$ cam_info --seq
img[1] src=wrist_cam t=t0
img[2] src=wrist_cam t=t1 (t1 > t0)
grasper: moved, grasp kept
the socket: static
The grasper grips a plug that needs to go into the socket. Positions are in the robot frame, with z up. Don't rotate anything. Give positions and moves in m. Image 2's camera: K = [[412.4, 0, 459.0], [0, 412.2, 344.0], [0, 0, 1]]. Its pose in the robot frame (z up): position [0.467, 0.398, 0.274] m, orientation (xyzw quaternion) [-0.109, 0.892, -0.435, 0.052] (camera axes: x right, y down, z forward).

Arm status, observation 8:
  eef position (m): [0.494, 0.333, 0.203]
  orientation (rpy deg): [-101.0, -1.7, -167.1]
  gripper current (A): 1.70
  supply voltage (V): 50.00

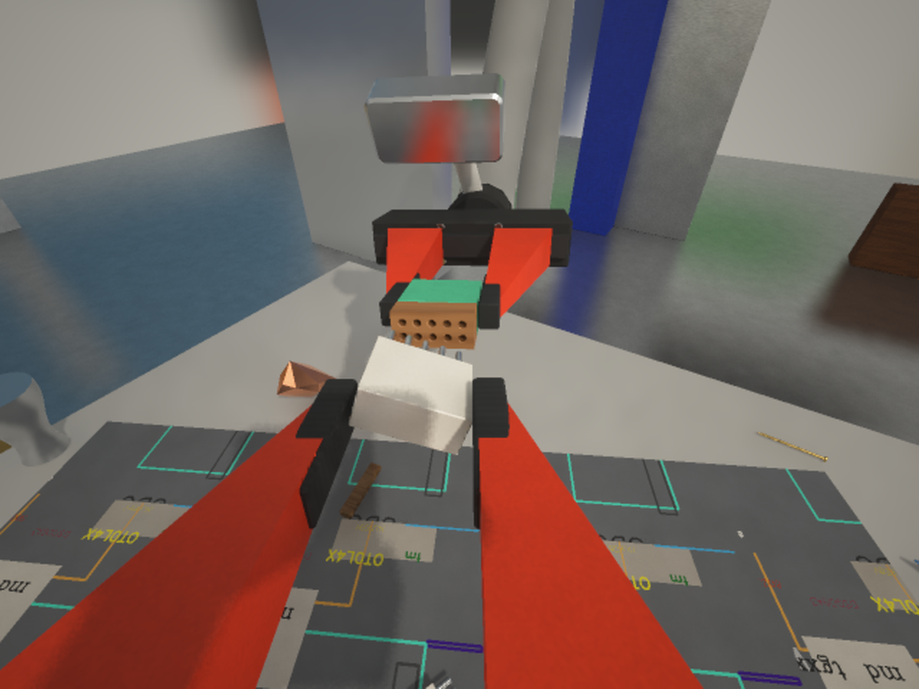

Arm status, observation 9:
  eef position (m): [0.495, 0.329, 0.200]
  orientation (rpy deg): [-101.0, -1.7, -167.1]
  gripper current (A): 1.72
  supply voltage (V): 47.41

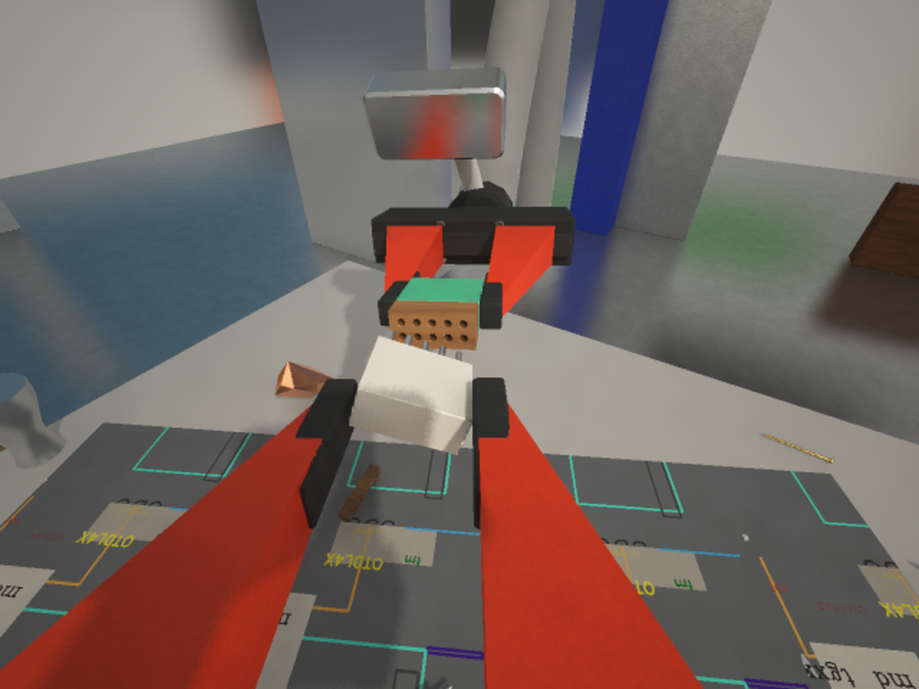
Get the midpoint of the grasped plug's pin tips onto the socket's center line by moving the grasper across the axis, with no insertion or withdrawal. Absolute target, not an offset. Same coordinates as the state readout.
[0.495, 0.329, 0.200]
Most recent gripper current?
1.72 A
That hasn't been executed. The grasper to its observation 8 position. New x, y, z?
[0.494, 0.333, 0.203]
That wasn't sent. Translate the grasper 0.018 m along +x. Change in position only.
[0.018, 0.000, 0.000]
